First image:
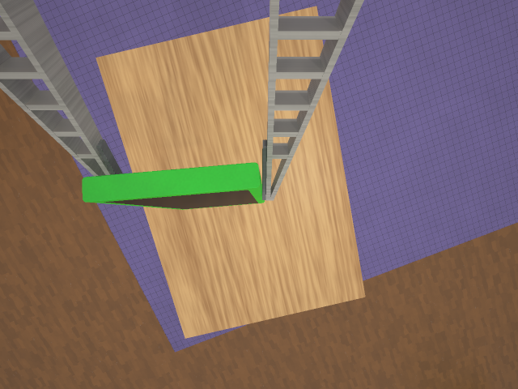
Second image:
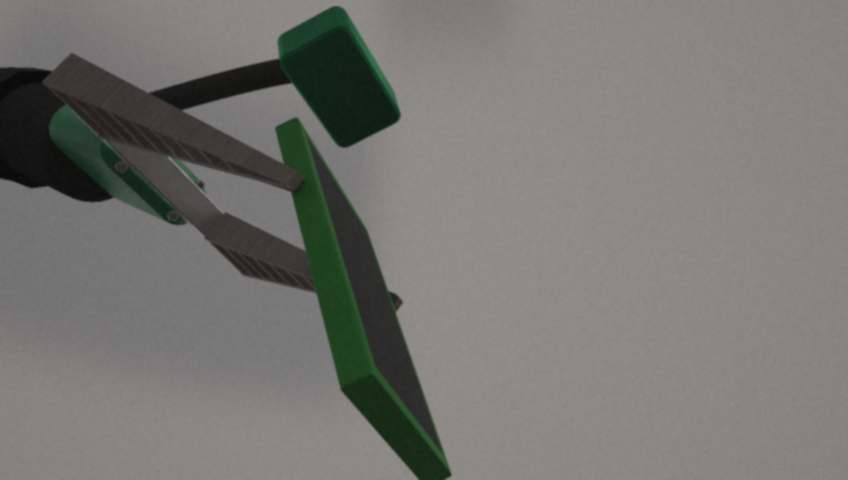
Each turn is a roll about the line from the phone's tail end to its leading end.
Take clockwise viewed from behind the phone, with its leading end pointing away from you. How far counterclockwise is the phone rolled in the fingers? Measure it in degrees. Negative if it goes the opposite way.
4.9

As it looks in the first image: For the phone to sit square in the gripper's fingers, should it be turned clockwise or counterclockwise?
Clockwise
